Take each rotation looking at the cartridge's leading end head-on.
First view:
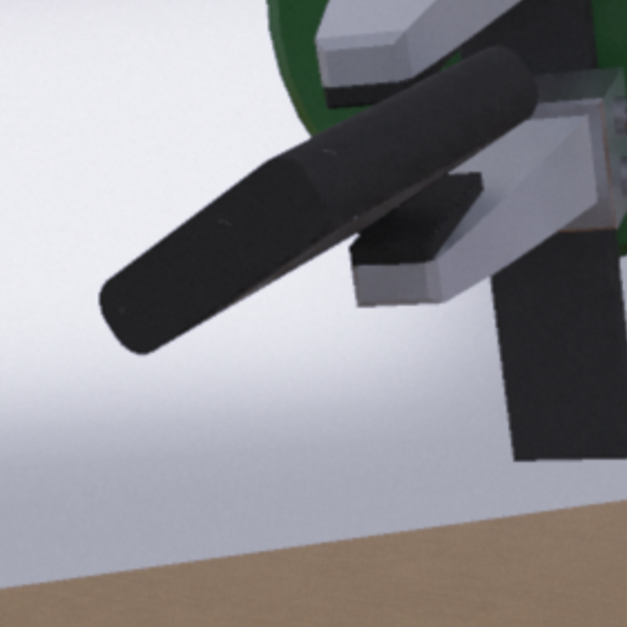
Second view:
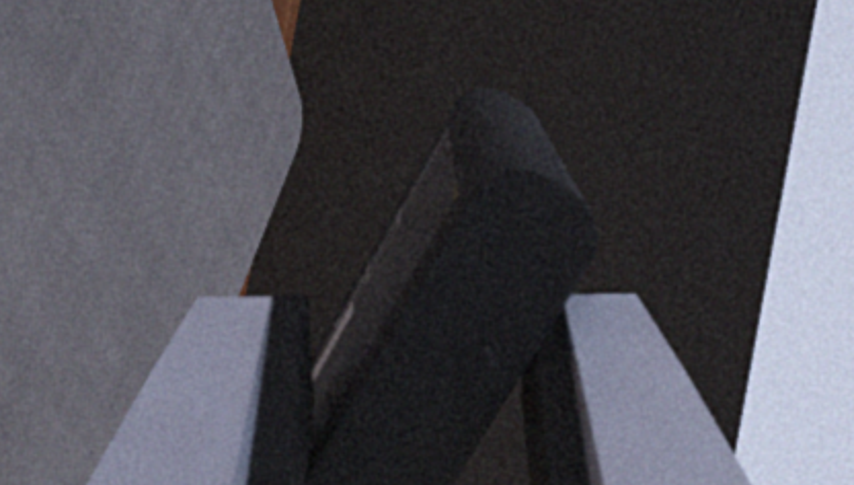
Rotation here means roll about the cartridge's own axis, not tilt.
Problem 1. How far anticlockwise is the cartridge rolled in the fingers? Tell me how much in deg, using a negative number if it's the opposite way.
29.8

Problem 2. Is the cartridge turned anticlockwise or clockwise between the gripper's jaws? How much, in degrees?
29.8° anticlockwise

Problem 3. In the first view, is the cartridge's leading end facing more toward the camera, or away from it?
Toward
